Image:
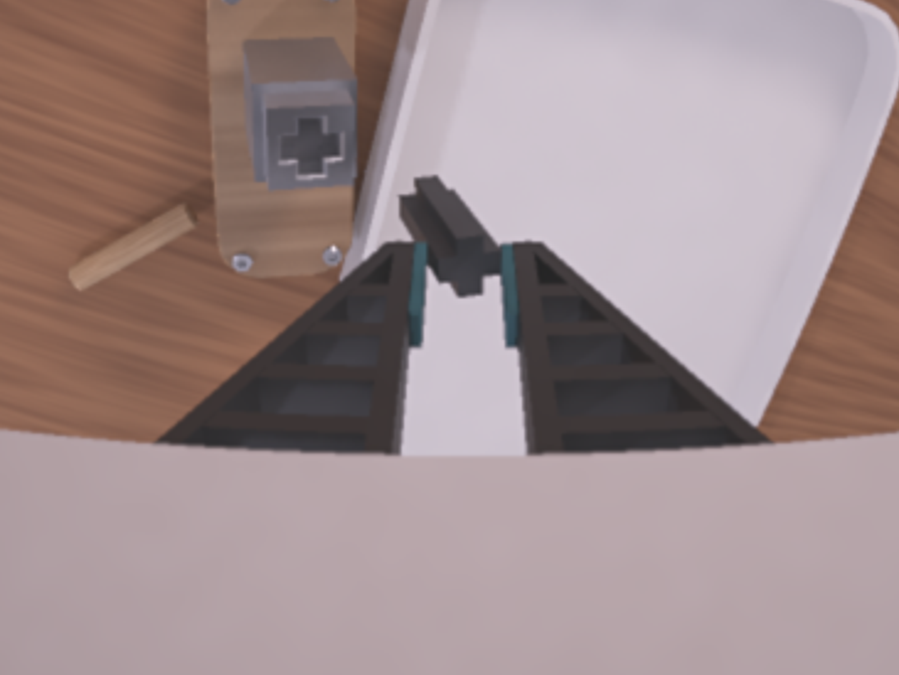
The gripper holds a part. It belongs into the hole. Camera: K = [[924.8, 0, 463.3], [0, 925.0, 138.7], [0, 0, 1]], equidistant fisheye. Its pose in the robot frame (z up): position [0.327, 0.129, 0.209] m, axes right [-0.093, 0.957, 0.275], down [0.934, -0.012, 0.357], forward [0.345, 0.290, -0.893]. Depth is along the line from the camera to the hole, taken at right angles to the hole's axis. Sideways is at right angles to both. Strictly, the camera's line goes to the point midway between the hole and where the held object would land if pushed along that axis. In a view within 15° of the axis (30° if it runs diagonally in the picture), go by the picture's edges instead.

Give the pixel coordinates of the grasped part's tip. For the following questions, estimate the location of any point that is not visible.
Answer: (426, 202)
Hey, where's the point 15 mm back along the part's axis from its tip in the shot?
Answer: (446, 232)
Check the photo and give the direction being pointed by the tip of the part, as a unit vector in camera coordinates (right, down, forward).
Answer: [-0.28, -0.29, 0.92]
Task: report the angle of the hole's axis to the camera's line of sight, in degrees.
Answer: 23°
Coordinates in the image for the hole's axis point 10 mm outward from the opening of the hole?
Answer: (317, 168)
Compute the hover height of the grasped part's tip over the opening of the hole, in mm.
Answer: 0.5 mm
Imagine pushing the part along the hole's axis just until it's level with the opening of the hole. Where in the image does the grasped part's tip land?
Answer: (425, 201)
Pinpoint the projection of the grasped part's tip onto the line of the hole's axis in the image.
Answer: (311, 148)
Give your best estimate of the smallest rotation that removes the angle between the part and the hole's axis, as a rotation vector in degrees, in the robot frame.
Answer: [0, 4, 0]
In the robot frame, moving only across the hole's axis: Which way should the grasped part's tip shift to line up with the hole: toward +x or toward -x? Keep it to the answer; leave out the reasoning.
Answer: -x
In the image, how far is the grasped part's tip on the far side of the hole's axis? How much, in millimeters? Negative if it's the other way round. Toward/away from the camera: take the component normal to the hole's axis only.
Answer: 20.4
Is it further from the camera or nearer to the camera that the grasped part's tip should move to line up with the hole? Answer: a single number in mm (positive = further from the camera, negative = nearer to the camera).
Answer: -20.4
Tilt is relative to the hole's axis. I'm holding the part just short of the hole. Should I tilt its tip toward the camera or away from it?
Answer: Toward the camera.
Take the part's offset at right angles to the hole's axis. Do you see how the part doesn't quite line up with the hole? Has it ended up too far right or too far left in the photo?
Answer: It's ended up too far right.
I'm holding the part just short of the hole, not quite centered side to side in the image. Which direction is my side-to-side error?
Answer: Rightward.
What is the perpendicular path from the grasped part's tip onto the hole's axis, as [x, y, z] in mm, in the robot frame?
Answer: [-11.6, -22.8, 0.0]
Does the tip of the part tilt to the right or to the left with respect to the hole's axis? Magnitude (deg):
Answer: left, 2°
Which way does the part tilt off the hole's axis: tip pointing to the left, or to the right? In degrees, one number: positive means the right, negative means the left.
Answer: -2
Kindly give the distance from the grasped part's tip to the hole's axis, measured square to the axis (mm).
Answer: 25.6 mm
